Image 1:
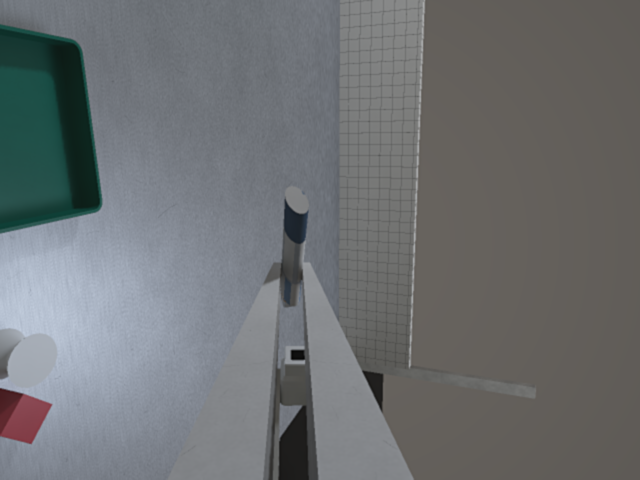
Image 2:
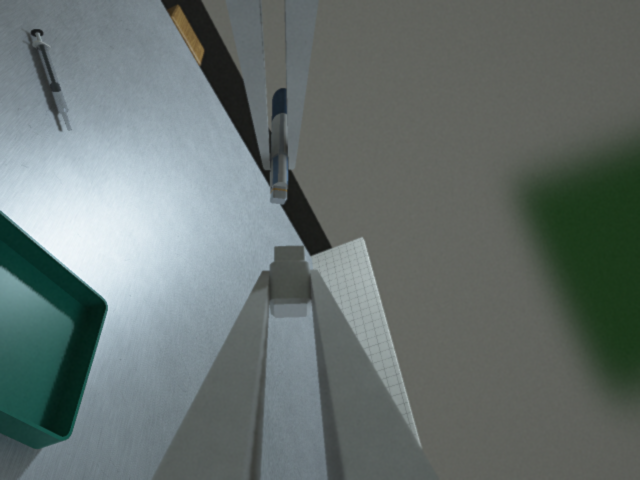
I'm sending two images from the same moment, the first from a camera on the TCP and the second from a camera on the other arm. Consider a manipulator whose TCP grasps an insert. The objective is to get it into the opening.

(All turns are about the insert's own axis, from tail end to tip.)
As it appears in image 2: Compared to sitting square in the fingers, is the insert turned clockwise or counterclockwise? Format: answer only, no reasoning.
clockwise
